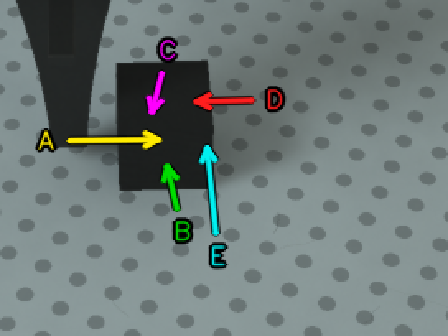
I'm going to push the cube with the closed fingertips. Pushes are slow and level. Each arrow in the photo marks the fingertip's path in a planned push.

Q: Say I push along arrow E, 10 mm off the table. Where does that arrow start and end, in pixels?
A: From (216, 233) to (207, 147)

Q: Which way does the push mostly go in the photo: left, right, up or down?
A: up

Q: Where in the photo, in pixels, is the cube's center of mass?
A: (163, 125)

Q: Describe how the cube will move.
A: It slides, and turns counterclockwise by about 25° (seen from above).
